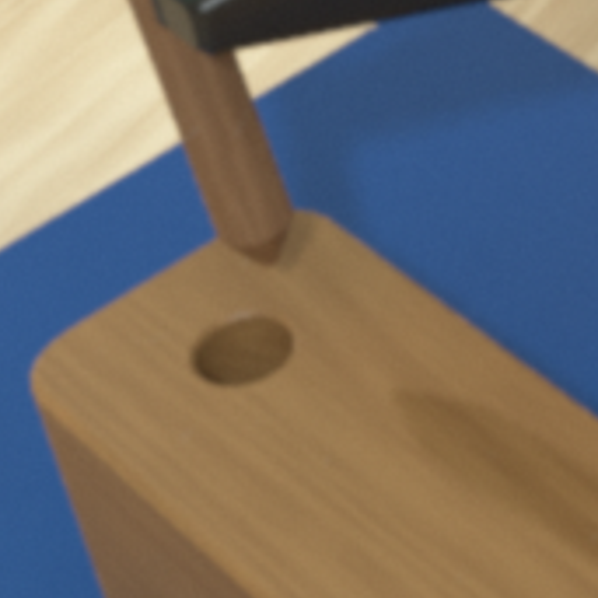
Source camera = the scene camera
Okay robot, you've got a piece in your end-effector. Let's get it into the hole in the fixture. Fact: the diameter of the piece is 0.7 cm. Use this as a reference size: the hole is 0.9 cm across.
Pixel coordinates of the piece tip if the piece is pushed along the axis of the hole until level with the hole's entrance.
[287, 322]
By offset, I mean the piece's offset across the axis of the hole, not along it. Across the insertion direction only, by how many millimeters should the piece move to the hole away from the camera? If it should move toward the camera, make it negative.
-1.6 mm
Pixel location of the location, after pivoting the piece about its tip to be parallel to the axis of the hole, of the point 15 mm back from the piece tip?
[234, 132]
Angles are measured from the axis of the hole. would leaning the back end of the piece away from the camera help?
no
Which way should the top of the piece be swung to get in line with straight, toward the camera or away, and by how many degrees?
Toward the camera, 10°
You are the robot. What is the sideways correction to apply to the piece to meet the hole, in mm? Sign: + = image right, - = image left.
-4.3 mm
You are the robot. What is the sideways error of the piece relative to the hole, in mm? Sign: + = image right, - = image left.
+4.3 mm
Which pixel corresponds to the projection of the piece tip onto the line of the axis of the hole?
[226, 287]
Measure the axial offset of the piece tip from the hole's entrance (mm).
7.3
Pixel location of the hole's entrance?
[243, 347]
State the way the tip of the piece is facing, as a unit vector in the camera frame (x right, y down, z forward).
[0.23, 0.87, 0.44]
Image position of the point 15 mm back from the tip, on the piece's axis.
[217, 122]
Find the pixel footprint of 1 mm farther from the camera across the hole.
7.3
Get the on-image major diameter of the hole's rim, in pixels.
102
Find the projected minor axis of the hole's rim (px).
65
